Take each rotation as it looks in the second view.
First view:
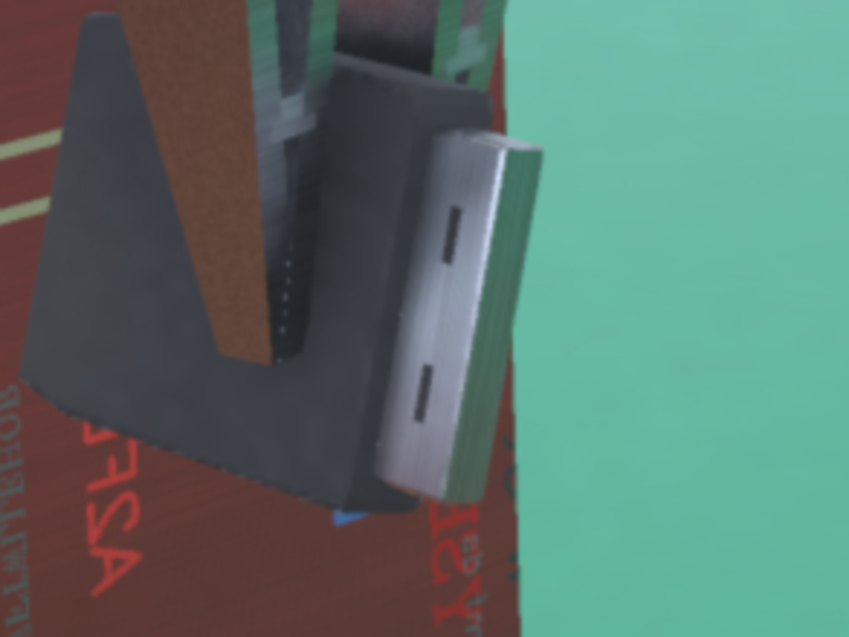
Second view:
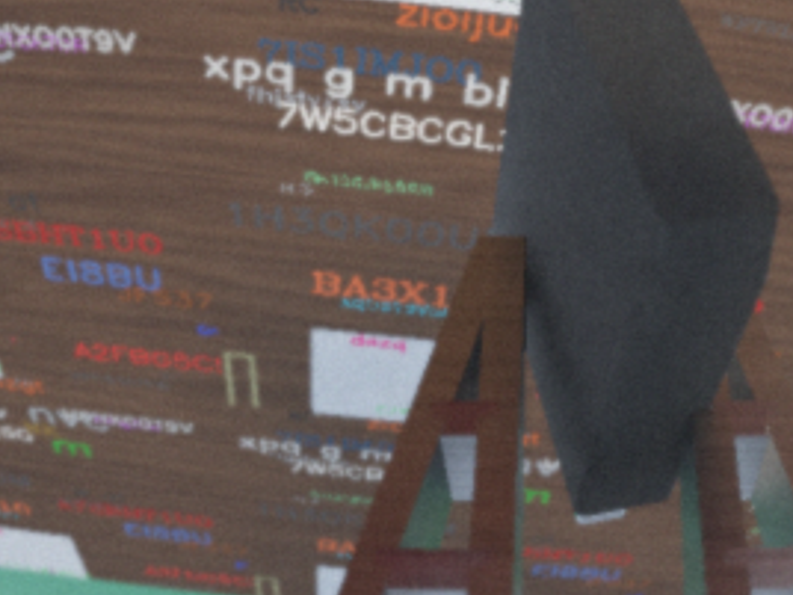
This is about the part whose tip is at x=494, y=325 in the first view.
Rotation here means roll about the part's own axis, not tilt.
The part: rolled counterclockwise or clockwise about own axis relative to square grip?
counterclockwise
